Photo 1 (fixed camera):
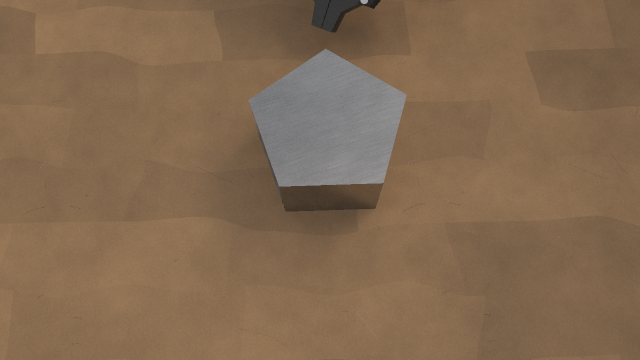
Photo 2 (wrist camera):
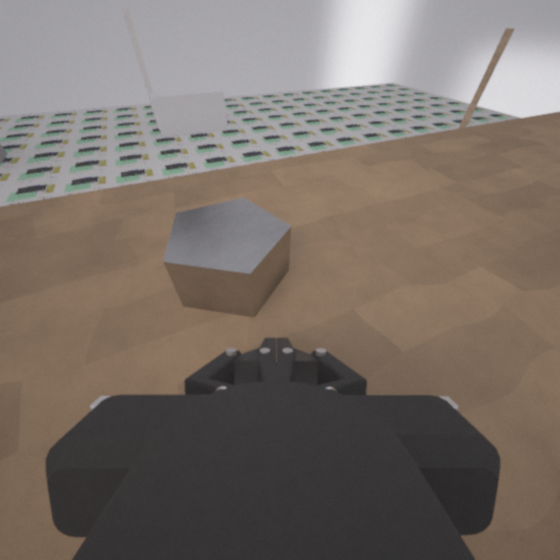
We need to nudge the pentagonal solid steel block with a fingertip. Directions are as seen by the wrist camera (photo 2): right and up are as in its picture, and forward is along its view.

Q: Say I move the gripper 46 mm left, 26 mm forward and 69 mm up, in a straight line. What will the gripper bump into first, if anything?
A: The pentagonal solid steel block

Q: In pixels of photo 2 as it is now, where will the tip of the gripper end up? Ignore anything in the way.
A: [206, 232]

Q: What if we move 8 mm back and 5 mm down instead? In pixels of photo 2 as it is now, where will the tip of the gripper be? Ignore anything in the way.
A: [276, 362]

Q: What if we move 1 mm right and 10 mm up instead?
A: [277, 330]

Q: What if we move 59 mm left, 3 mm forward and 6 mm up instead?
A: [169, 337]

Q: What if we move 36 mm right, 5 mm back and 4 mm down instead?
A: [345, 358]

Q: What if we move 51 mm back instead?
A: [274, 389]

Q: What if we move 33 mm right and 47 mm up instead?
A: [336, 262]

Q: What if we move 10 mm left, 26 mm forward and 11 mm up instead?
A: [261, 321]
